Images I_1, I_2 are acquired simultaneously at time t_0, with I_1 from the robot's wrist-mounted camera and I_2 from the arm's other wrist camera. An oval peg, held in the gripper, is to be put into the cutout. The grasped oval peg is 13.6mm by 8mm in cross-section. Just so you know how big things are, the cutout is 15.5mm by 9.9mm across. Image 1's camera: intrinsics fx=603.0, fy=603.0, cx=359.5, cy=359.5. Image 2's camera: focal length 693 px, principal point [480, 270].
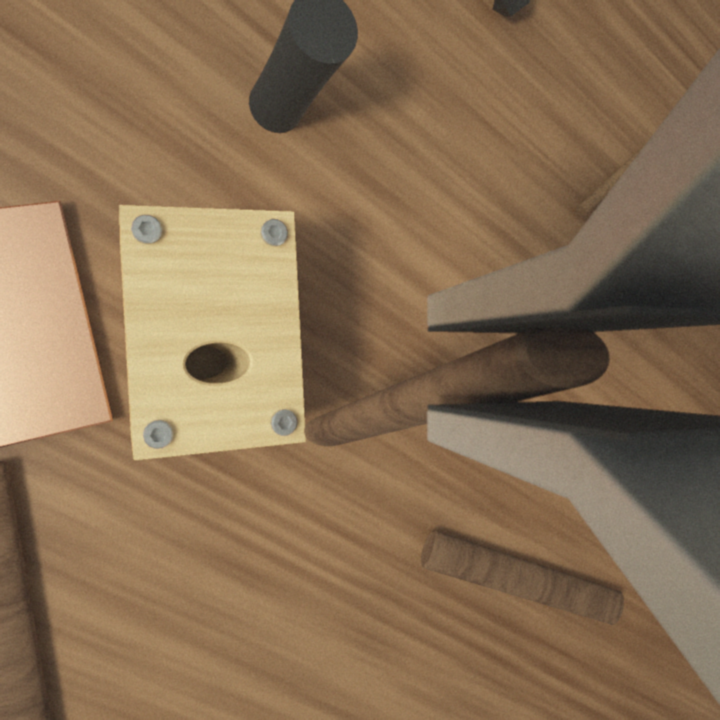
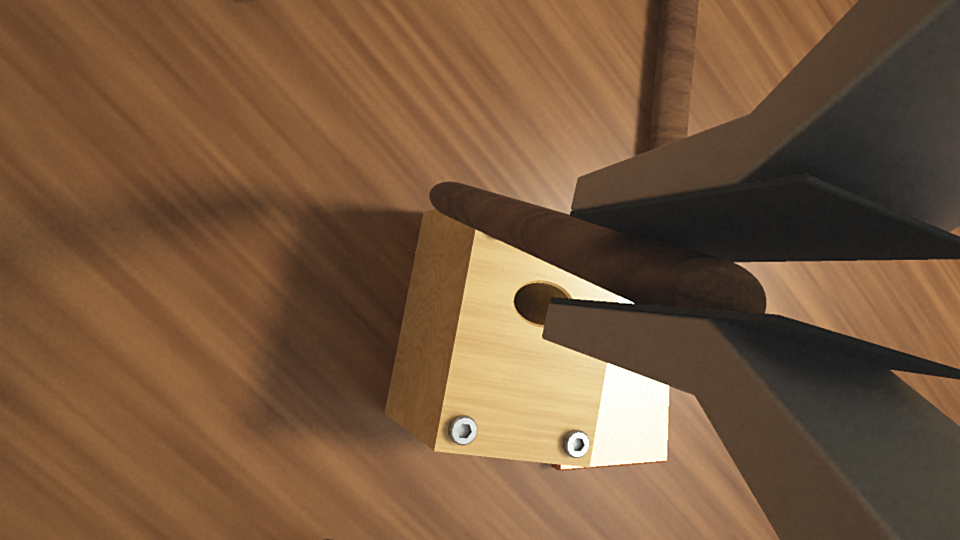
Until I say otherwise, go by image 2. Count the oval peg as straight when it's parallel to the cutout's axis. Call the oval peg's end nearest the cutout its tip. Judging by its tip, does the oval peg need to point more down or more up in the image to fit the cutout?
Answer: down

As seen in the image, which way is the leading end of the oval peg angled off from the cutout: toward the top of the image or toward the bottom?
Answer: top
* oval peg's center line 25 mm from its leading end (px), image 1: [364, 419]
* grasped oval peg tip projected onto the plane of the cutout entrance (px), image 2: [455, 200]

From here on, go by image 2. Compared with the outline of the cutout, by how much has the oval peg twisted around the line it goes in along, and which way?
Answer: Clockwise, 3°.

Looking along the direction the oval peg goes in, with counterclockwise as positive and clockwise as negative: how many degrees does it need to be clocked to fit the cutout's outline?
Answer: 3°
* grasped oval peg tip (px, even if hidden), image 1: [328, 430]
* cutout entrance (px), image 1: [218, 363]
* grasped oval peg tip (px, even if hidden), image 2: [456, 200]
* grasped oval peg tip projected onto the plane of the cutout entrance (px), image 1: [327, 430]

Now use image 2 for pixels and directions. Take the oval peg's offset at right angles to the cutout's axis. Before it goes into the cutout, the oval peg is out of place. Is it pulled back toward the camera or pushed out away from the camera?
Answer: Pulled back

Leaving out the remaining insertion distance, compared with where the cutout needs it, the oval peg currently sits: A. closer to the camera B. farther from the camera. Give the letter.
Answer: A
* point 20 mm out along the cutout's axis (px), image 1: [232, 363]

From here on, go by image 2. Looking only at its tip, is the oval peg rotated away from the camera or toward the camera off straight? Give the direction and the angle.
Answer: Away from the camera, 3°

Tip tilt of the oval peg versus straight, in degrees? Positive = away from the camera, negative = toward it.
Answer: +3°
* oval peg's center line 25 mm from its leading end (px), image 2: [495, 215]

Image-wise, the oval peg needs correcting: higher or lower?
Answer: Lower

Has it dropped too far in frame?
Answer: No
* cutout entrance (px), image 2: [543, 304]
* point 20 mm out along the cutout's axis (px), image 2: [588, 308]
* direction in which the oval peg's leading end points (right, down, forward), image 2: [-0.33, -0.20, 0.92]

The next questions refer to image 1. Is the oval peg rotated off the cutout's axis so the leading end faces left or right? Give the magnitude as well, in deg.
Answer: 0°
